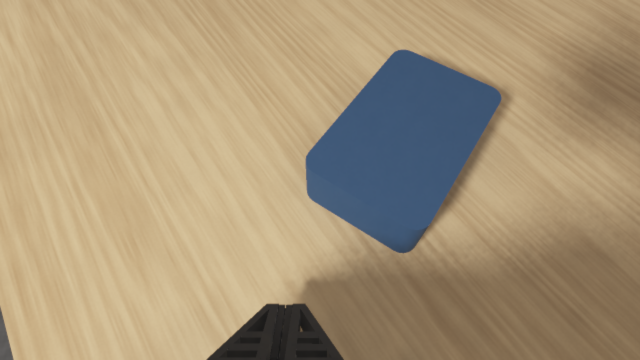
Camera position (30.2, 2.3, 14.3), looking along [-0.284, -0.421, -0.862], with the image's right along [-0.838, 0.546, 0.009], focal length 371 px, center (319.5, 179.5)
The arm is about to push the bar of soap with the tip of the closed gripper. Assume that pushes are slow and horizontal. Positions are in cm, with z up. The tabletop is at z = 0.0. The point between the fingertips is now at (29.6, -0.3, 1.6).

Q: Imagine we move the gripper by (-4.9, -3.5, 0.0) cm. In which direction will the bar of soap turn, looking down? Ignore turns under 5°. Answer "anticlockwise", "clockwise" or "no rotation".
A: clockwise

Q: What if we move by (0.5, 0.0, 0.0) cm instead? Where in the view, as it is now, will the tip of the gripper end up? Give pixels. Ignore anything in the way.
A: (272, 319)

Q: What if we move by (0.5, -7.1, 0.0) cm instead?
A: (186, 165)
